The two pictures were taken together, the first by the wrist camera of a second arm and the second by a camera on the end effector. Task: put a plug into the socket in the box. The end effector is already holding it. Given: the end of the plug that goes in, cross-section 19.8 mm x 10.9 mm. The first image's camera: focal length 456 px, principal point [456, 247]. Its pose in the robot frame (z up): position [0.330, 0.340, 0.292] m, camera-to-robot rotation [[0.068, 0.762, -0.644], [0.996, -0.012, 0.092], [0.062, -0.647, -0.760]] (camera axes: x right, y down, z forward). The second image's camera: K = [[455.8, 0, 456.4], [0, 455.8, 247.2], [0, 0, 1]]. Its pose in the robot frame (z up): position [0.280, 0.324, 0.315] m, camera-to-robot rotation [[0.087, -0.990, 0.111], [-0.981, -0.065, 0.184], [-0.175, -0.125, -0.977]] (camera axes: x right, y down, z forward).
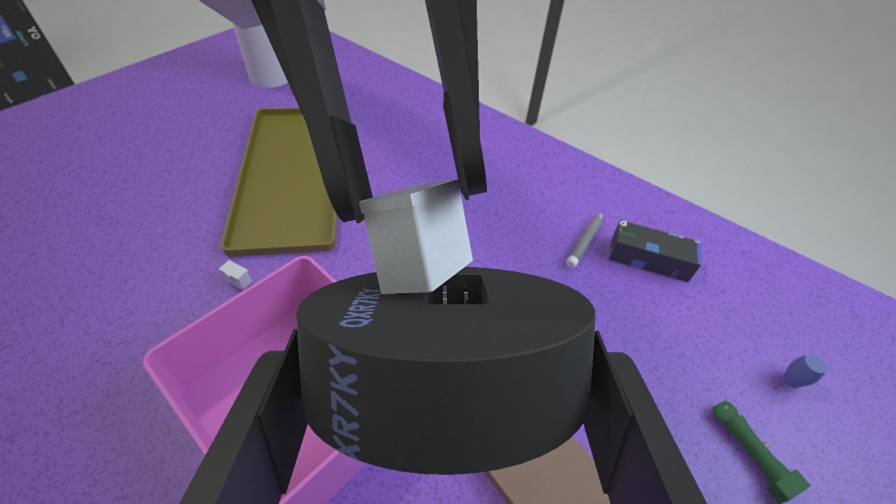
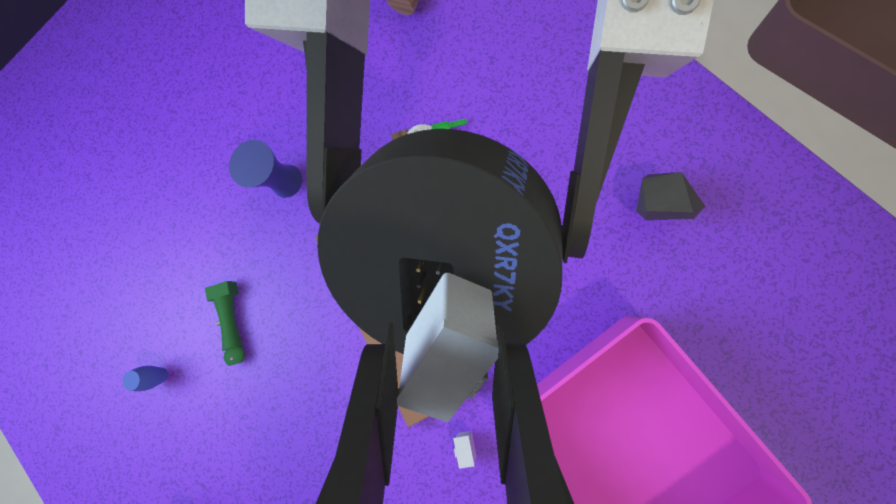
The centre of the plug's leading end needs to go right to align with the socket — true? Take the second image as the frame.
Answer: No
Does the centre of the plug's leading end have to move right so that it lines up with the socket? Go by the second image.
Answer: No
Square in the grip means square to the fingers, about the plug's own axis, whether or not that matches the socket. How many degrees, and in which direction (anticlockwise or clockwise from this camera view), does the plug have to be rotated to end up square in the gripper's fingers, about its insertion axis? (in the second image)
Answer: 26.2°, anticlockwise
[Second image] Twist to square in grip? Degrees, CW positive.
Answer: -26.2°
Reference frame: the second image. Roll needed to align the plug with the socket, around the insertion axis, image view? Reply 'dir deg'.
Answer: ccw 26.2
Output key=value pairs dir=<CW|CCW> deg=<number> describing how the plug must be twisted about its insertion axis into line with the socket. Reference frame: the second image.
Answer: dir=CCW deg=26.2
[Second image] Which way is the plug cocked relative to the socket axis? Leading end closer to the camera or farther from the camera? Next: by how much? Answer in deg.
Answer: Farther, 3.3°
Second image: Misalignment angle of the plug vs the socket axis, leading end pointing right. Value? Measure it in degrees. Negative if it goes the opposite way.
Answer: -10.5
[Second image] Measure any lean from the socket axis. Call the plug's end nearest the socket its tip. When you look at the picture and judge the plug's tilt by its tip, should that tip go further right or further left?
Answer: The tip should go further right.
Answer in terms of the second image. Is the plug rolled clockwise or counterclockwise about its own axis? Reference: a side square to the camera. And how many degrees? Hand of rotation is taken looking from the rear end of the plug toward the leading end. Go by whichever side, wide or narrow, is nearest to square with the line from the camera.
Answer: Clockwise, 25.3°
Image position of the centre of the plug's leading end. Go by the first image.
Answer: [430, 276]
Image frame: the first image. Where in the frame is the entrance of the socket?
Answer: [455, 288]
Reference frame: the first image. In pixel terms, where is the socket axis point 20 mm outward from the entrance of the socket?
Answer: [456, 183]
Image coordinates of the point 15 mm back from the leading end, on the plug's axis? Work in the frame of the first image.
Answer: [414, 201]
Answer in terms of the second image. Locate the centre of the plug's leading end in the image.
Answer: [447, 314]
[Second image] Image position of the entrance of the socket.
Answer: [426, 299]
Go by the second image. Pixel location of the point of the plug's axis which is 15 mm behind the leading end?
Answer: [446, 369]
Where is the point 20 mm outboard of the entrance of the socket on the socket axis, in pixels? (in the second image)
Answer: [398, 370]
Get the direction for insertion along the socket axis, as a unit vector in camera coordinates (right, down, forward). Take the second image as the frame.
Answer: [0.19, -0.52, 0.83]
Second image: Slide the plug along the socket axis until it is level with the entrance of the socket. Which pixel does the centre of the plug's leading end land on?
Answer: [449, 309]
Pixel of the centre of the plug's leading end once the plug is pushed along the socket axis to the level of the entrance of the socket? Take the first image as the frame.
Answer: [430, 285]
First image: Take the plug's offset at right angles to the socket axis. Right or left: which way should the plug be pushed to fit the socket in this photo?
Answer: It should be pushed to the right.
